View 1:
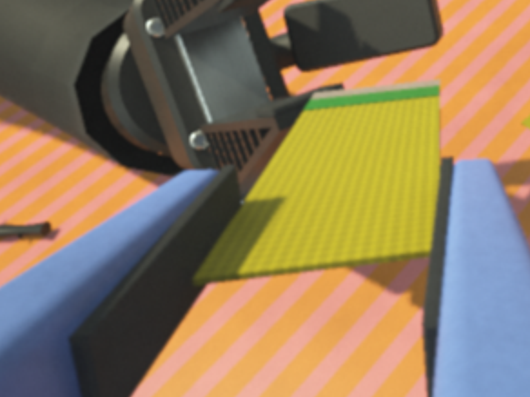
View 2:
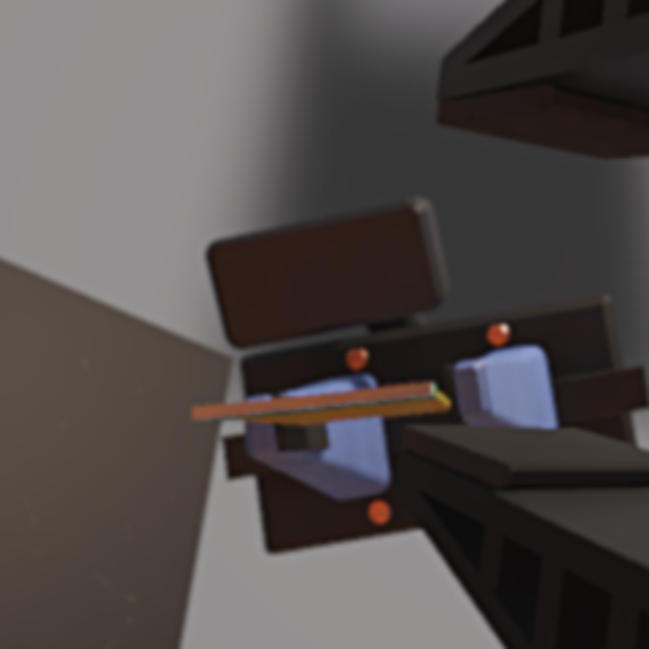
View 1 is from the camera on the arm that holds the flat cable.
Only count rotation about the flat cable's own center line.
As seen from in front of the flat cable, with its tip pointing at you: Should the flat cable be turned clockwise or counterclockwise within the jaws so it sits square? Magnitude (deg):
counterclockwise, 3.5°

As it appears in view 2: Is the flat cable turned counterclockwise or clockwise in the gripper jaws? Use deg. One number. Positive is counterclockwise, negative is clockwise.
-3.5

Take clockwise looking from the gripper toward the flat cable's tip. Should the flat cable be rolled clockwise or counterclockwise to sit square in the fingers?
clockwise

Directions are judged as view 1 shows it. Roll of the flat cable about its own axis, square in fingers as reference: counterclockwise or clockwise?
counterclockwise
